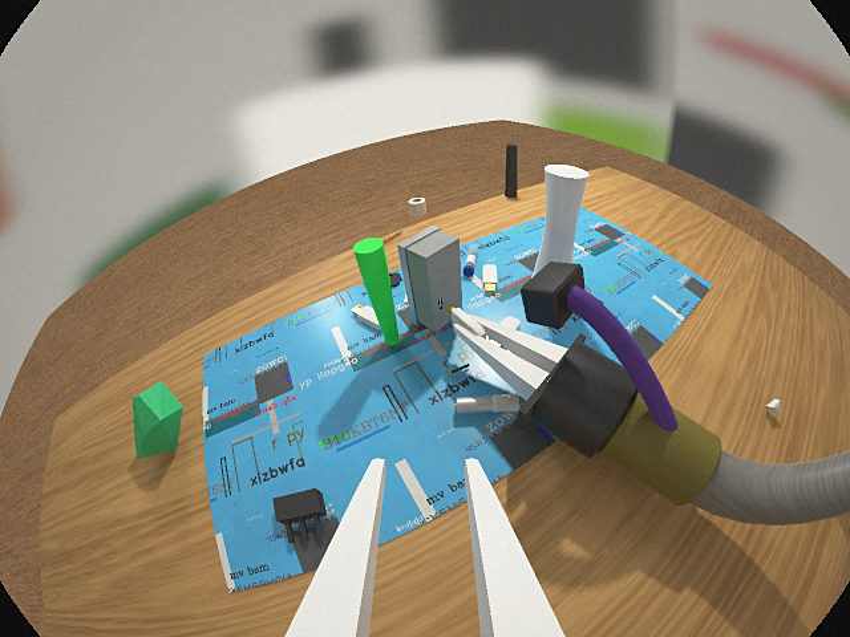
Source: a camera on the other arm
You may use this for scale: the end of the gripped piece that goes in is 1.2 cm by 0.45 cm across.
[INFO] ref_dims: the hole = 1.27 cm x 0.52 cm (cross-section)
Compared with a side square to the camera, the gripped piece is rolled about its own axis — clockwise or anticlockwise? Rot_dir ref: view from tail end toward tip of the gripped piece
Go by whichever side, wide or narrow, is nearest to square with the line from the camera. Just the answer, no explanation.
Clockwise
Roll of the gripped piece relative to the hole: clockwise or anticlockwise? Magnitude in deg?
Hard to tell from this view: probably between 36 degrees clockwise and 6 degrees anticlockwise. A closer look or another angle would help.
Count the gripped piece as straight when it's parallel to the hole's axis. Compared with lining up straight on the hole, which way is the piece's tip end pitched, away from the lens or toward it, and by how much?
Away from the lens, 7°
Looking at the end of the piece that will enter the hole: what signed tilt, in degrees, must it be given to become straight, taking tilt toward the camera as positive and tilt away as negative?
7°
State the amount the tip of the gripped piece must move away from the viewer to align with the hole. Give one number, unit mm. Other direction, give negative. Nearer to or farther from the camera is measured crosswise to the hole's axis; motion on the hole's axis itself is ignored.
2
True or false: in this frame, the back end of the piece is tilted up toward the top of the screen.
False
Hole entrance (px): (440, 303)
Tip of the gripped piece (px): (447, 309)
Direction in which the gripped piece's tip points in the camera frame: [-0.54, -0.52, 0.66]
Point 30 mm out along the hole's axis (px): (465, 318)
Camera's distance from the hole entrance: 28.7 cm
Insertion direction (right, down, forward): [-0.69, -0.45, 0.57]
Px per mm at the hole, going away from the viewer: 0.6
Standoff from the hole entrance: 10 mm
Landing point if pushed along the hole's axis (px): (439, 304)
